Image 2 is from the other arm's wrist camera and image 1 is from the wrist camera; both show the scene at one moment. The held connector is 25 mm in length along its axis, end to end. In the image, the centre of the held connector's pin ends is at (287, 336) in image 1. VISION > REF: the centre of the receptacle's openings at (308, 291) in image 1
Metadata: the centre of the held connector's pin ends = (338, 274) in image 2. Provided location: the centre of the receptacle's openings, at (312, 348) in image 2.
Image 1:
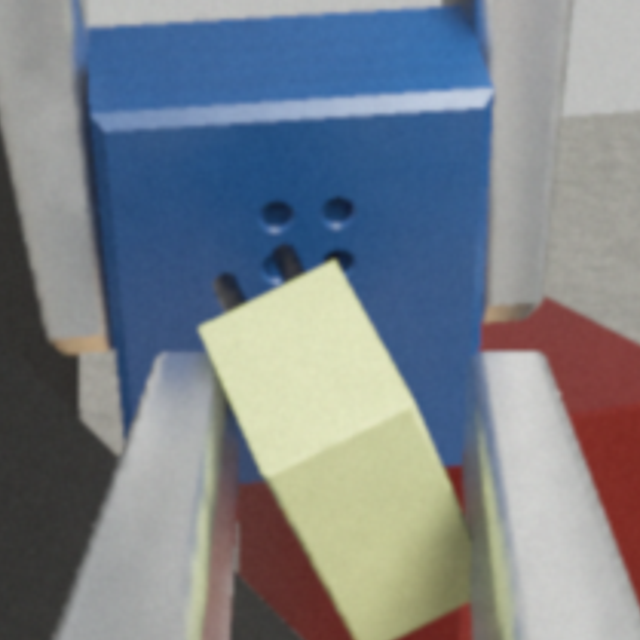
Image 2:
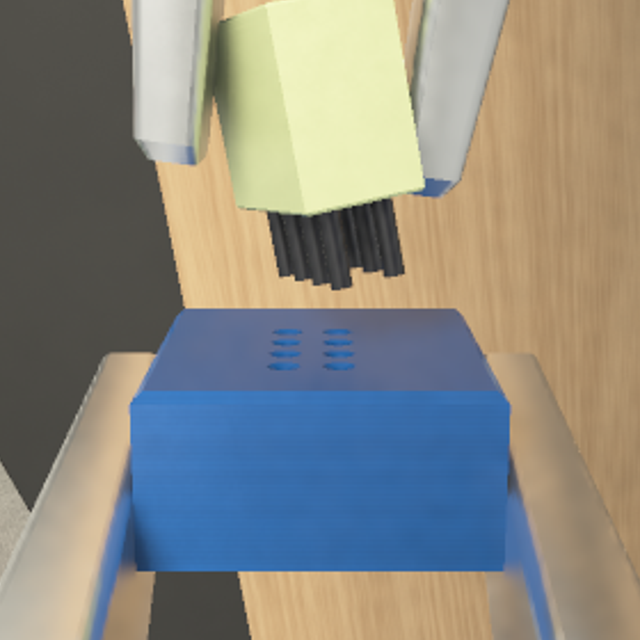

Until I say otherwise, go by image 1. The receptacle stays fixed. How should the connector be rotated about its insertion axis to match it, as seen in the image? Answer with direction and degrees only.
clockwise 20 degrees
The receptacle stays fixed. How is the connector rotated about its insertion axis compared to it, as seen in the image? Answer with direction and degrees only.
counterclockwise 20 degrees
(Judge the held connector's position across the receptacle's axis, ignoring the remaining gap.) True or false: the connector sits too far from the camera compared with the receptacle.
False
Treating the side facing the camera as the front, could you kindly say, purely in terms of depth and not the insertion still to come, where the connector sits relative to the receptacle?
In front of it
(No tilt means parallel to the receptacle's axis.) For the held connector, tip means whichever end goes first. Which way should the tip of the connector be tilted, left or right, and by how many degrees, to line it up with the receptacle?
Right, 10 degrees
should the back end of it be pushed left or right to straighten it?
left
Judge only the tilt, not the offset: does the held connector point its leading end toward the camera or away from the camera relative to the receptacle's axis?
toward
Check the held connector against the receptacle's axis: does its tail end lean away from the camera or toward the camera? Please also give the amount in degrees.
away, 2 degrees
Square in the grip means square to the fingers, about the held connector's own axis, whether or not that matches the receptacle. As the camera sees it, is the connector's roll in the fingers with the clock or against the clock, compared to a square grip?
against the clock
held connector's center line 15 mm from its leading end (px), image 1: (344, 451)
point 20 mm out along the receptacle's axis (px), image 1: (338, 440)
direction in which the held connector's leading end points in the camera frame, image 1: [-0.31, -0.62, 0.72]
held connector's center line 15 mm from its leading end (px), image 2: (309, 115)
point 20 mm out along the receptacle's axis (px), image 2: (311, 136)
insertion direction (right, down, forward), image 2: [0.00, 0.97, 0.26]
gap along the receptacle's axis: 0.0073 m
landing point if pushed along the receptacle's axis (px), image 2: (338, 350)
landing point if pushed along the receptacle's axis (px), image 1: (278, 285)
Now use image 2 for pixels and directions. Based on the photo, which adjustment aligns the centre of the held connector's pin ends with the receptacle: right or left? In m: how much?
left, 0.0025 m
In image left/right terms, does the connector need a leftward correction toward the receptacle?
Yes
